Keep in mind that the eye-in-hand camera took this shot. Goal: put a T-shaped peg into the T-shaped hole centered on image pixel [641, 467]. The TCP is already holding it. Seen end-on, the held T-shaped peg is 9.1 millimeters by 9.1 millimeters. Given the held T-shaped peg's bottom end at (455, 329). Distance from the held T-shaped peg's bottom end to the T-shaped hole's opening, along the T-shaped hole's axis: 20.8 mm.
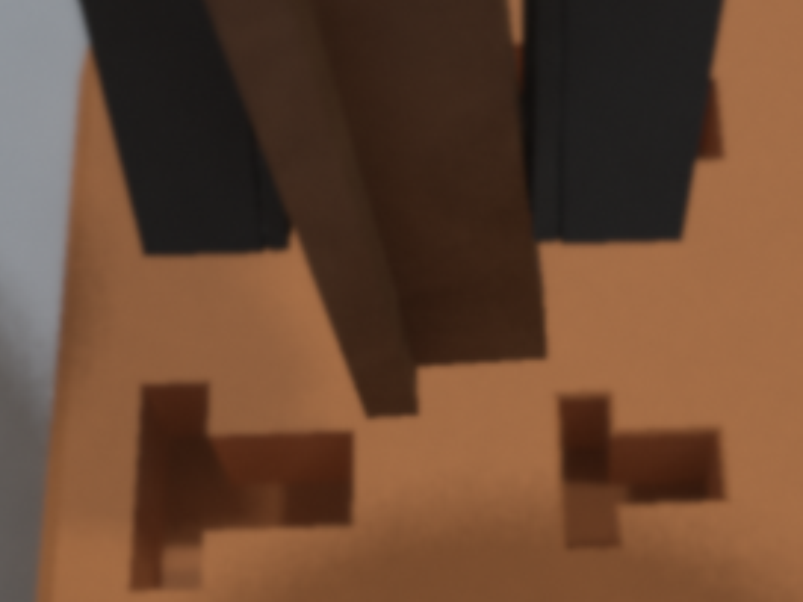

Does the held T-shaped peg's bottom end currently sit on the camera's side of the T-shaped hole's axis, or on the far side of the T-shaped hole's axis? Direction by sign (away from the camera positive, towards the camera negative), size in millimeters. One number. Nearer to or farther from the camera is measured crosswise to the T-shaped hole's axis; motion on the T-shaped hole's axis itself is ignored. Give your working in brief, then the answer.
Bottom at (455, 329), T-shaped hole at (641, 467)
Gap along the axis ≈ 20.8 mm
Pushed straight in, it lands at (472, 472)
Its miss has a component of 6.5 px towards the camera
Scale that way ≈ 15.55 px/mm
Offset = 6.5 / 15.55 = 0.4 mm
Final answer: -0.4
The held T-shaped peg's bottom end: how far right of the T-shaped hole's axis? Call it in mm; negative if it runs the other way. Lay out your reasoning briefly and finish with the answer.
Bottom at (455, 329), T-shaped hole at (641, 467)
Gap along the axis ≈ 20.8 mm
Pushed straight in, it lands at (472, 472)
Its miss has a component of 168.5 px left
Scale that way ≈ 16.58 px/mm
Offset = 168.5 / 16.58 = 10.2 mm
Final answer: -10.2
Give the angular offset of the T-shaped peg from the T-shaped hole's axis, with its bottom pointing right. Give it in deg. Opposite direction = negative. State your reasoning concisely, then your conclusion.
Bottom at (455, 329)
20 mm back along its center line: (406, 120)
If it were straight, that would be at (430, 120)
The difference has a component of 24.4 px left
At about 24.89 px/mm, that's 24.4 / 24.89 = 1.0 mm
Its top leans asin(1.0 / 20) = 3° that way, so its bottom points right
Final answer: +3
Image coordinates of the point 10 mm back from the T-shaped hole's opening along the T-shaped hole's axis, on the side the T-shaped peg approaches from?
(649, 404)
